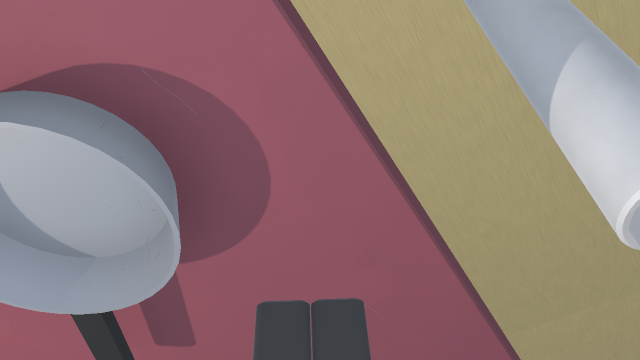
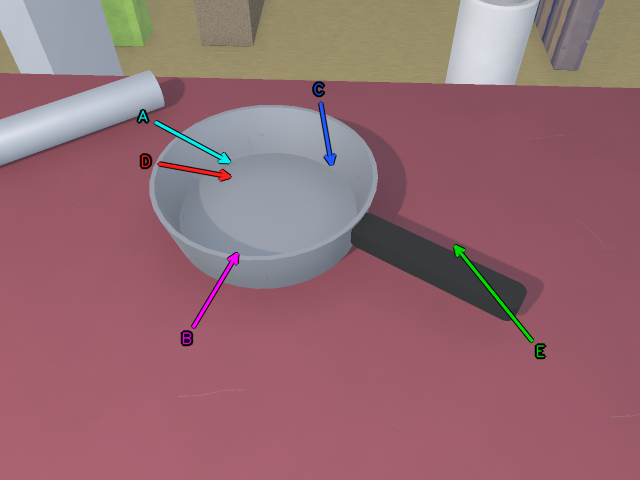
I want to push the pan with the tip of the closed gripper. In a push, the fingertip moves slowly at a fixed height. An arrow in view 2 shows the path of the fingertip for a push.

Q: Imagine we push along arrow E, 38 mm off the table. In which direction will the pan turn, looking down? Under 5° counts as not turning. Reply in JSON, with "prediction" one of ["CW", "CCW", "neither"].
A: {"prediction": "CCW"}
